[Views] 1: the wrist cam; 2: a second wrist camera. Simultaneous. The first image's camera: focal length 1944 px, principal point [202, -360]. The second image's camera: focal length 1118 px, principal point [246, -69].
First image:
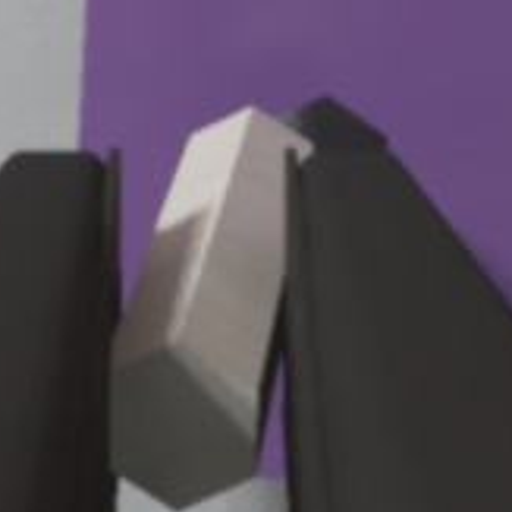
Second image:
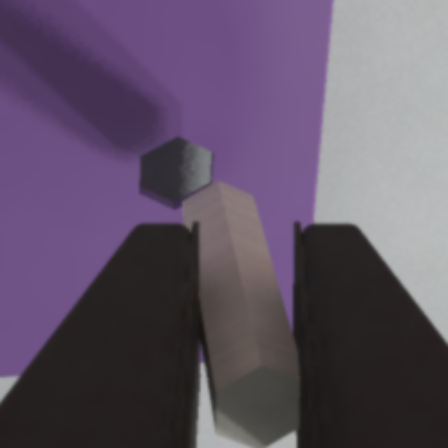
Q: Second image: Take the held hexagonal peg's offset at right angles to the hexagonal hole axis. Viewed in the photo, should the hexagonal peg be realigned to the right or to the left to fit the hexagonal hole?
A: Left
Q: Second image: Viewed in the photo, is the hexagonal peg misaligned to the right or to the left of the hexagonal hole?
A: Right
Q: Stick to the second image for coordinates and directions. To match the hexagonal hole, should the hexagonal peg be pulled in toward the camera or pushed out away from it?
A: Pulled in
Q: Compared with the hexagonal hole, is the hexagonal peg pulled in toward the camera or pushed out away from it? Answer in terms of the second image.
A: Pushed out
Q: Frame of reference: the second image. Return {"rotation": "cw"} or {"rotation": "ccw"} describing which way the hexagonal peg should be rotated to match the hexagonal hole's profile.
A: {"rotation": "cw"}
